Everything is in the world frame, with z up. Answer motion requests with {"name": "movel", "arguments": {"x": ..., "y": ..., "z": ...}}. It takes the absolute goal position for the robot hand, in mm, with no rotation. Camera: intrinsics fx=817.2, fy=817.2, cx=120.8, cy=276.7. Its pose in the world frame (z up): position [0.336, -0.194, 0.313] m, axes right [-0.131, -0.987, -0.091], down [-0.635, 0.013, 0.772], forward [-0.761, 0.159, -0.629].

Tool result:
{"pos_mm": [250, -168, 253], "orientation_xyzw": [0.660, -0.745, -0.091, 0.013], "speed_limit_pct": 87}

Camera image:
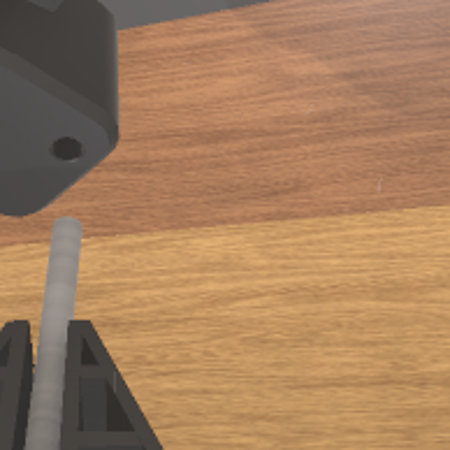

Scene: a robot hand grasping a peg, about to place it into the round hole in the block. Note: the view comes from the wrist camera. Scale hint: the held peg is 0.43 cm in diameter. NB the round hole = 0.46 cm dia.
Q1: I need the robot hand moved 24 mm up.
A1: {"name": "movel", "arguments": {"x": 250, "y": -168, "z": 277}}
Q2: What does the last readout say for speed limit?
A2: 87%
